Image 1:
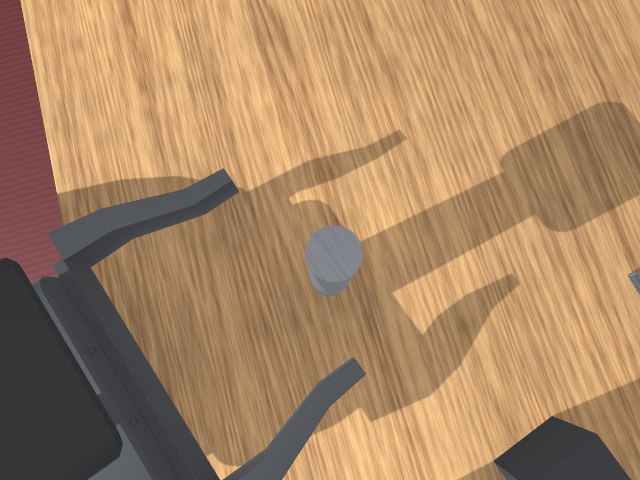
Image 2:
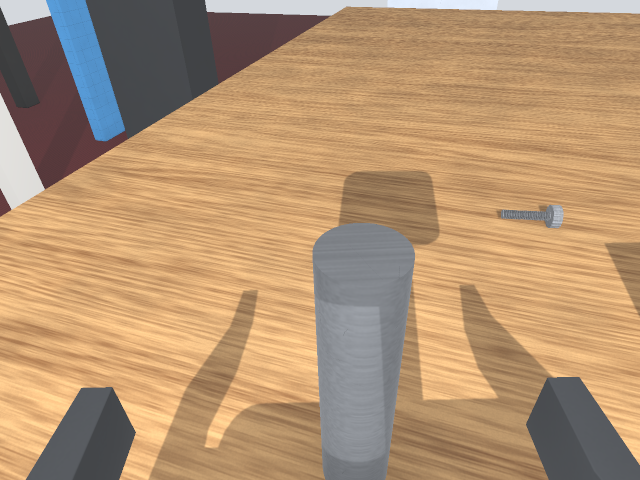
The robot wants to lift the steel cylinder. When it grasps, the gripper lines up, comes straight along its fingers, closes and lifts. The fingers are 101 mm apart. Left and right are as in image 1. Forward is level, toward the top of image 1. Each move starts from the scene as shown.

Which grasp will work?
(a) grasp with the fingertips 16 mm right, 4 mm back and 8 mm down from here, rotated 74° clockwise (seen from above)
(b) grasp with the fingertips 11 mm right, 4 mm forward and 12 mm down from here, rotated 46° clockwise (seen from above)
(a)

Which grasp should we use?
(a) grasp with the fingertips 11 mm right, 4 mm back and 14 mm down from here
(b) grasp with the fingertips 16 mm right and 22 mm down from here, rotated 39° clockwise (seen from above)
(b)

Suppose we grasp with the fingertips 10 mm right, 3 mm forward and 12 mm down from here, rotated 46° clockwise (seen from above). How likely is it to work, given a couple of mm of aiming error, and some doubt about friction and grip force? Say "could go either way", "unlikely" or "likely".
unlikely

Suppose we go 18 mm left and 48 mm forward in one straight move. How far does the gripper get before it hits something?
About 34 mm

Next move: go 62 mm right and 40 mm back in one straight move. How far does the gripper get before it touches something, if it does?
About 52 mm

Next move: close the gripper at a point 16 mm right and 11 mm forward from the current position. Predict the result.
It's held firmly, and lifts cleanly.

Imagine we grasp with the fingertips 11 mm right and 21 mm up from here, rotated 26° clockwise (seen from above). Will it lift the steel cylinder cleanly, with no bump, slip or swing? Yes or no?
No

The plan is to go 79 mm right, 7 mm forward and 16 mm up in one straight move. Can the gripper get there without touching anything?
Yes.
